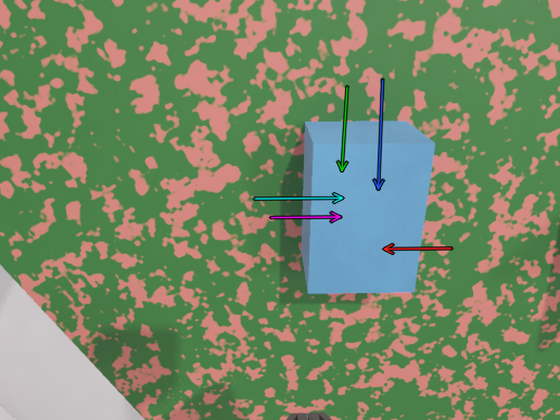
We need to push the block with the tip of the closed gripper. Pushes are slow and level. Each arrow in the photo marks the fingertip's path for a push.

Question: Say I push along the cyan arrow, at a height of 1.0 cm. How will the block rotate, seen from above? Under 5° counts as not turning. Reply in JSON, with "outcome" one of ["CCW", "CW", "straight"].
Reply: {"outcome": "straight"}

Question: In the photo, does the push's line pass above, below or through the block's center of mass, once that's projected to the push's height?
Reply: Through it

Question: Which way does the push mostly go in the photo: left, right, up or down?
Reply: right

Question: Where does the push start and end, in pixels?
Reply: From [254, 198] to [342, 198]
